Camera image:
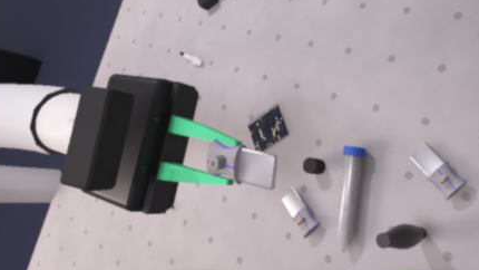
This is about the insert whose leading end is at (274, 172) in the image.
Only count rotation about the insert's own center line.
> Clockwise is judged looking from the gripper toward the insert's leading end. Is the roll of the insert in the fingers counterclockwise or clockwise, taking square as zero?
clockwise

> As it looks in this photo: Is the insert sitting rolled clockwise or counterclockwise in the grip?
counterclockwise

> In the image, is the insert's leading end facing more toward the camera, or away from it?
toward

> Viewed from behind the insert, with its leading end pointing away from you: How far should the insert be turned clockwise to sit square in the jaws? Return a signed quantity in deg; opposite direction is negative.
-10.9
